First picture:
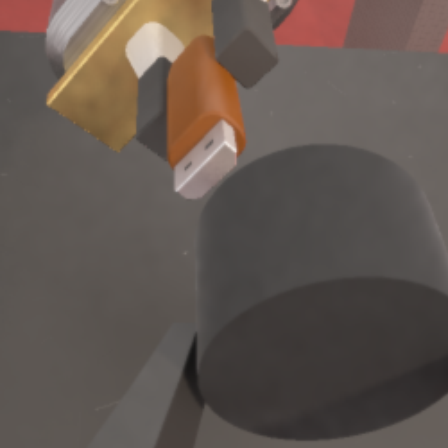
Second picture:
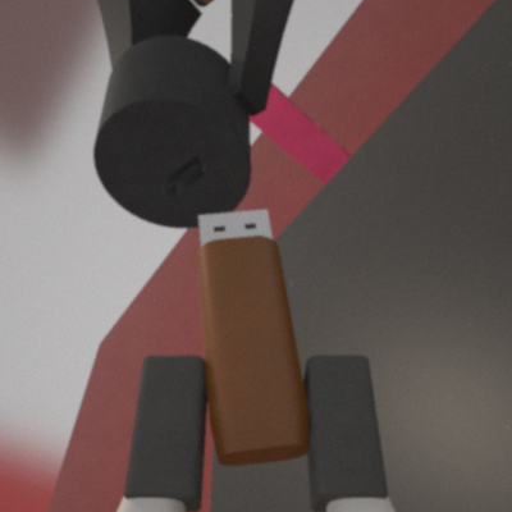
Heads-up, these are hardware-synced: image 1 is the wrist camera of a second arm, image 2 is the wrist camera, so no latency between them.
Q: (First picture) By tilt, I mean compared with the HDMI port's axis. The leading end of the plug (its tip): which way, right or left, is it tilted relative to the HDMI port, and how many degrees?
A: Right, 2°

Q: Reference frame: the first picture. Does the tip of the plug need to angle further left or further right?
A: Further left

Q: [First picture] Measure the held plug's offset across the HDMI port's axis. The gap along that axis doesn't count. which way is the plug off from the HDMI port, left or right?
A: left

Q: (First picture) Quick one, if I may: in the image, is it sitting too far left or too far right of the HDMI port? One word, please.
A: left

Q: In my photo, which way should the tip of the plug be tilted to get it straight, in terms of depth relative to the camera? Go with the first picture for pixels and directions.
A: Away from the camera
